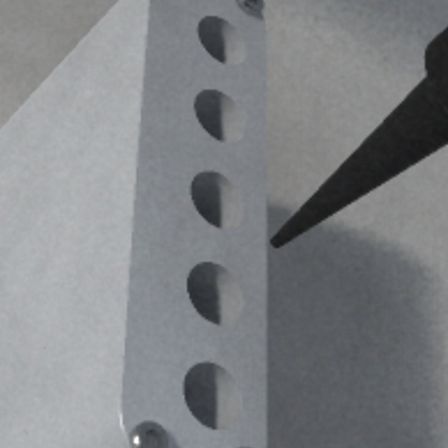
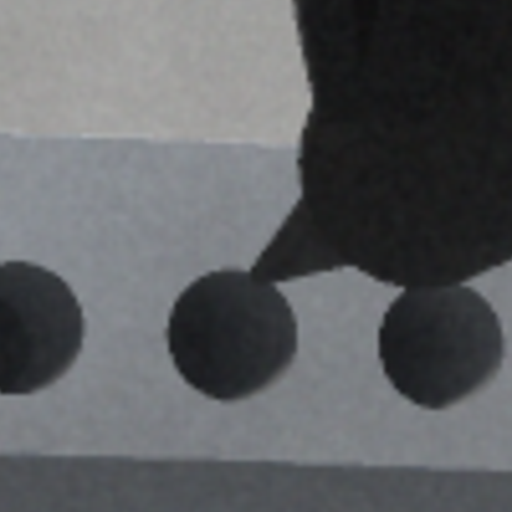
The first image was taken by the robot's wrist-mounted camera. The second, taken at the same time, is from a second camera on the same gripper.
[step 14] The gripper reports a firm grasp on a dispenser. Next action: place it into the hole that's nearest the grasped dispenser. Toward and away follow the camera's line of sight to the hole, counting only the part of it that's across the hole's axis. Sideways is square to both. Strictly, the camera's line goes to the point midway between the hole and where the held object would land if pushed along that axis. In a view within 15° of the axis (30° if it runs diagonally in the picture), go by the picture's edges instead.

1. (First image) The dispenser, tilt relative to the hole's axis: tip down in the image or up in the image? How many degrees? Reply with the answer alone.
down, 4°
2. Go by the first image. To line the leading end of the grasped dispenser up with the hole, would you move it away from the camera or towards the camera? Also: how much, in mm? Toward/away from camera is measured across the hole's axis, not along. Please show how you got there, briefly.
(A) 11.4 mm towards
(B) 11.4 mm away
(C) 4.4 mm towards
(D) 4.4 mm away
Tip at (275, 242), hole at (215, 293)
Gap along the axis ≈ 23.0 mm
Pushed straight in, it lands at (196, 296)
Its miss has a component of 17.8 px towards the camera
Scale that way ≈ 4.06 px/mm
Offset = 17.8 / 4.06 = 4.4 mm
Answer: D
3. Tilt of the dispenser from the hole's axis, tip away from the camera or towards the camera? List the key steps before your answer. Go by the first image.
If it were straight, the dispenser would be seen about 48° from end-on
It's seen about 45° from end-on
Its rear end leans 48 - 45 = 3° towards the camera, so its tip points away from the camera
Answer: away
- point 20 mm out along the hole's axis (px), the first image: (284, 248)
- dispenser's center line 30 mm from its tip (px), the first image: (388, 151)
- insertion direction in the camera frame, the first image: [-0.60, 0.38, 0.71]
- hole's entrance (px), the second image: (232, 335)
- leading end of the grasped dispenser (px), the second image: (262, 273)
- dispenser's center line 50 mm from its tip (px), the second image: (423, 164)
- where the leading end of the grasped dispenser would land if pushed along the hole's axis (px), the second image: (212, 289)
